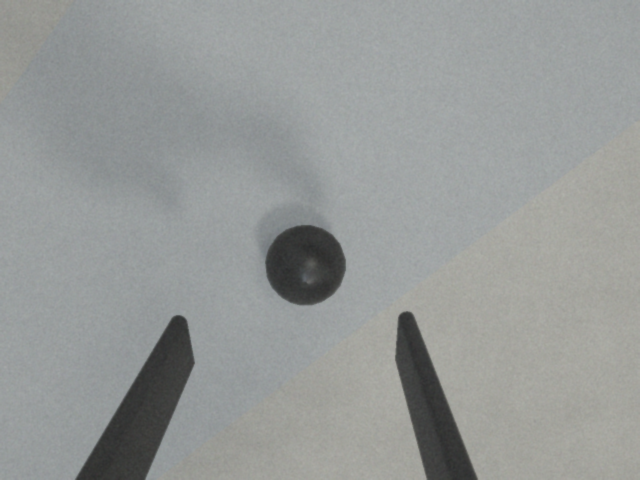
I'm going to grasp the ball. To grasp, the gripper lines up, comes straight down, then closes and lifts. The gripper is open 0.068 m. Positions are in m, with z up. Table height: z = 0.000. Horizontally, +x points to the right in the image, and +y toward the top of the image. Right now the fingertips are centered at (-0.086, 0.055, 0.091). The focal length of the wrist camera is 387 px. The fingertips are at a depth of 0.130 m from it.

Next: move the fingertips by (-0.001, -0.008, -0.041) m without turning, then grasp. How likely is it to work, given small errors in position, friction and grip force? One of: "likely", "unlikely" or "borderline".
unlikely

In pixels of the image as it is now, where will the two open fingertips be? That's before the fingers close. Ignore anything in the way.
(221, 296) and (375, 293)

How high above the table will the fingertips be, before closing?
0.049 m
